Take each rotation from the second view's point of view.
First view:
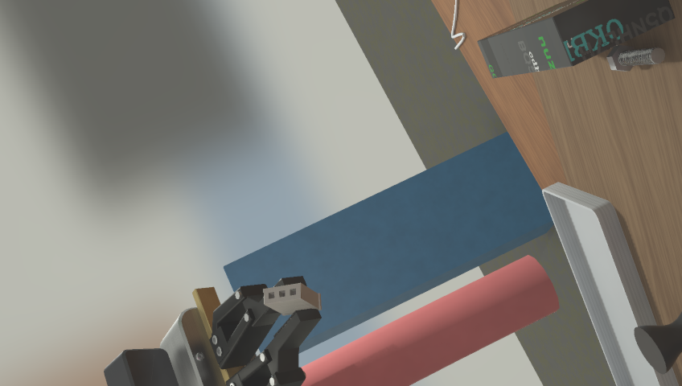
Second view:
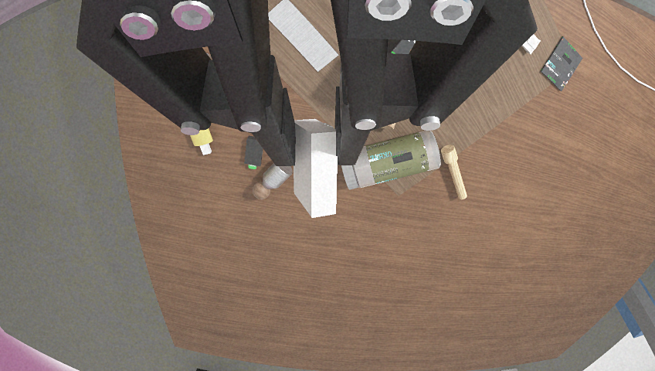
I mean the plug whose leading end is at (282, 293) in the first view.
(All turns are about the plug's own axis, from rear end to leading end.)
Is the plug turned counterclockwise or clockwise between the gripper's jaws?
Counterclockwise
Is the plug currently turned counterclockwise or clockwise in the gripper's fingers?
Counterclockwise
